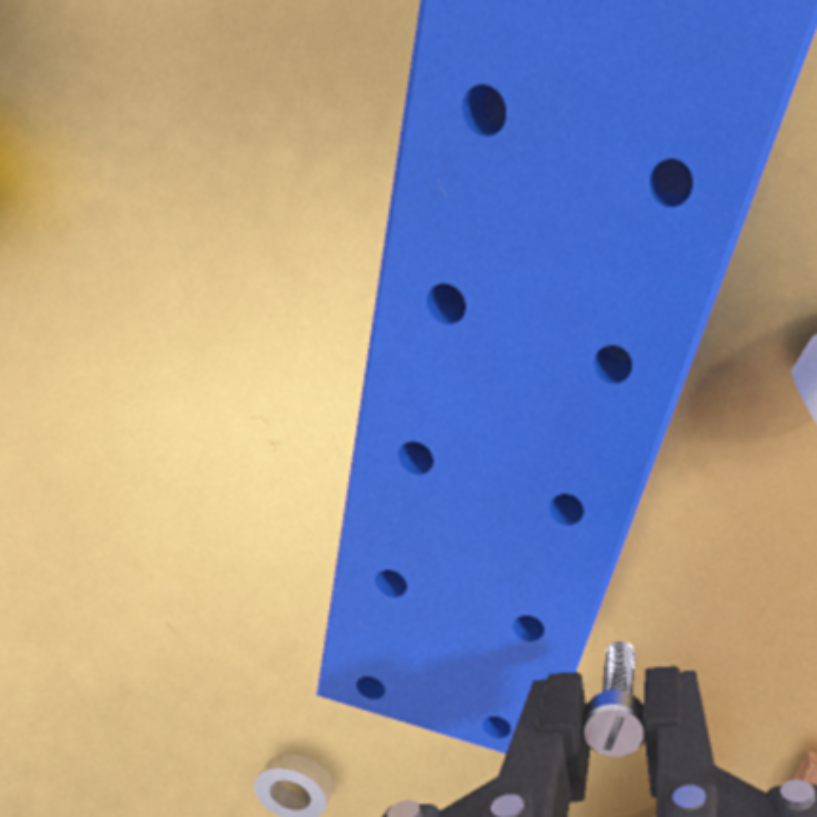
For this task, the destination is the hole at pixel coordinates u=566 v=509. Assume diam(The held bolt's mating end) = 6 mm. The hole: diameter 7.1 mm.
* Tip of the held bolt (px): (620, 653)
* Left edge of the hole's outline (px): (549, 505)
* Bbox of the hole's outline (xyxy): [549, 493, 584, 525]
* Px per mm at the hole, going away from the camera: 4.4
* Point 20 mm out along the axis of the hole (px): (548, 559)
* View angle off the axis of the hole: 28°
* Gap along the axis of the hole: 13 mm
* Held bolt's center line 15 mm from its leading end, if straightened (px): (611, 700)
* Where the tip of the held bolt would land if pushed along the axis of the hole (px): (627, 616)
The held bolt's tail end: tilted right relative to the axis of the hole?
Yes
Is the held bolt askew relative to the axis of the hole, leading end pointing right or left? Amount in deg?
3° left
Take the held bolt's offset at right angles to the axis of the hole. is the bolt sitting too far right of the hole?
yes
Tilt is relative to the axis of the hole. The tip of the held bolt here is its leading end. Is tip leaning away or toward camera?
away
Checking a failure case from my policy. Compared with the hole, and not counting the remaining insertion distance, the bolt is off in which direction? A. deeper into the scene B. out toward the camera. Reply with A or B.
A
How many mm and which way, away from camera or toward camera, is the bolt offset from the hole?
21 mm away from the camera.
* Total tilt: 6°
